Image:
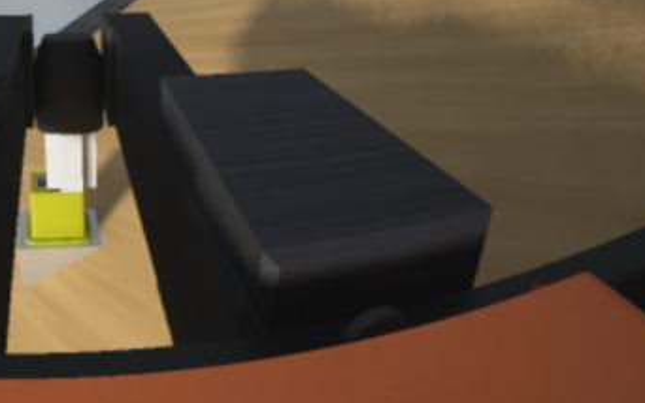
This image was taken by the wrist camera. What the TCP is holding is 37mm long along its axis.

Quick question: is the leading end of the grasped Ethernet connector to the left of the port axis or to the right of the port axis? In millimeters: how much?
right, 4.0 mm
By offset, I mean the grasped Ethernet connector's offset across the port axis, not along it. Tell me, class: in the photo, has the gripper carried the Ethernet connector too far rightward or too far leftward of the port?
It has carried it too far rightward.
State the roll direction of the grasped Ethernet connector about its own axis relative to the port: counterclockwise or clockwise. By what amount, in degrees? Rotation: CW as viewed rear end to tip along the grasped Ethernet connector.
clockwise, 1.6°
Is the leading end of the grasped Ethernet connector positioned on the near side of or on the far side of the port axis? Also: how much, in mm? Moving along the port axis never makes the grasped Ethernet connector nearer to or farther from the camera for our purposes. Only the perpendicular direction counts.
near side, 40.1 mm
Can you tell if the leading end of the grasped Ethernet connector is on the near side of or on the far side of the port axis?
near side
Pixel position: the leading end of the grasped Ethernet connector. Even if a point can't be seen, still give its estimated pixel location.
(71, 182)
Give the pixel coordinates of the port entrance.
(56, 181)
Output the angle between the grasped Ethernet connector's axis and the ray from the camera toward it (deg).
63.7°
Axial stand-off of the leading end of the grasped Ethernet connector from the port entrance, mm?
19.3 mm
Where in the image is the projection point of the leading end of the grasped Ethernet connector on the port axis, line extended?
(54, 124)
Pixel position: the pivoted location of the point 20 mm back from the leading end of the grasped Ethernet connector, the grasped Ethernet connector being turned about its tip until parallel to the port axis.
(69, 106)
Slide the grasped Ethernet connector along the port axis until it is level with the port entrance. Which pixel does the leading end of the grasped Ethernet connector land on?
(73, 248)
